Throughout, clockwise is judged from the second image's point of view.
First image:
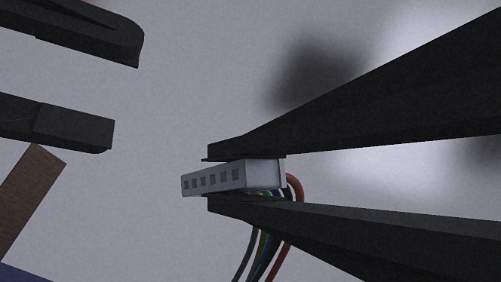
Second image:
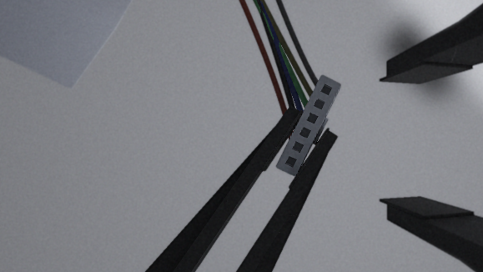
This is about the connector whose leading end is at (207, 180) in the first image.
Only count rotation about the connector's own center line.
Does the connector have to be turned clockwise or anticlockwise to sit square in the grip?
Clockwise
